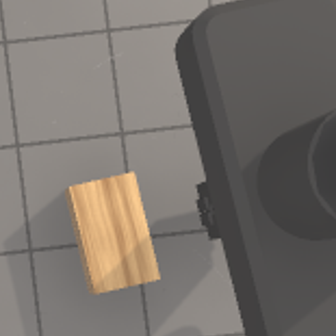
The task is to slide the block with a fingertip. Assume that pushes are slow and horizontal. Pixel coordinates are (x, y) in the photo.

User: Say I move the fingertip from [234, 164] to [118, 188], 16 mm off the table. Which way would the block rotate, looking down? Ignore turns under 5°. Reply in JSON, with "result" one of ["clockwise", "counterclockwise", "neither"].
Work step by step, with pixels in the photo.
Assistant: In the photo, it goes mostly left.
The center of mass is at [111, 233].
The push's line passes above the center of mass.
Pushing left, above the center of mass, turns it counterclockwise.
Answer: {"result": "counterclockwise"}
